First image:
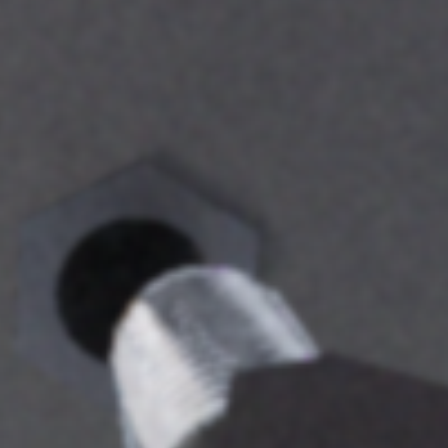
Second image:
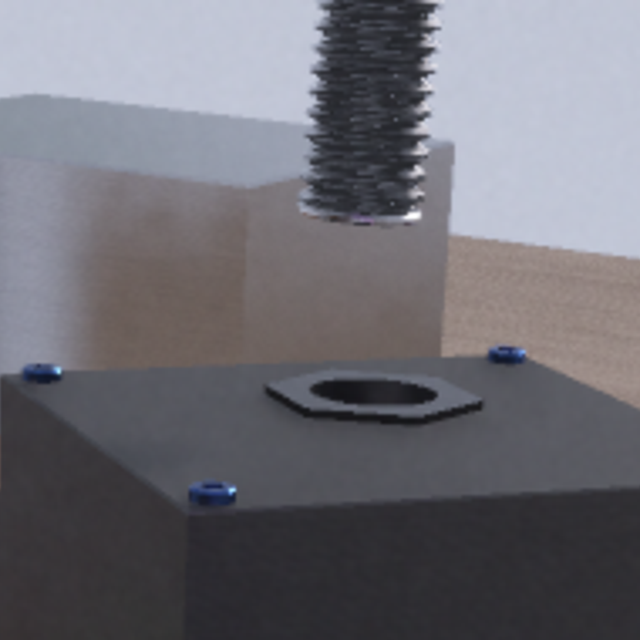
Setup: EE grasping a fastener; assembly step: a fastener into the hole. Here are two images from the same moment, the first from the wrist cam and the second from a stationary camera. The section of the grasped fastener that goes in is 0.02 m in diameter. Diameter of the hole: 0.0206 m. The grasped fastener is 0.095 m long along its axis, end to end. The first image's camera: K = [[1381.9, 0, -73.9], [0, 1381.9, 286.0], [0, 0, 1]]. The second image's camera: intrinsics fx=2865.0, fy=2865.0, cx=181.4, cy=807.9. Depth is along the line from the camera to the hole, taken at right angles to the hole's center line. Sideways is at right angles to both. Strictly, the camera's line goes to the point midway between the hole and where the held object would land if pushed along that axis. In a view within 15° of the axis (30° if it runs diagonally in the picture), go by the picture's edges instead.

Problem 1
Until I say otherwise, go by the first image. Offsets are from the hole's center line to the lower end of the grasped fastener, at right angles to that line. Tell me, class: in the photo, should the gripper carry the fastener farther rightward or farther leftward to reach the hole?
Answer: It should carry it farther leftward.

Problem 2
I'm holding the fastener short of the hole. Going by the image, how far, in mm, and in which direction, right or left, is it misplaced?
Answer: 5.1 mm, right
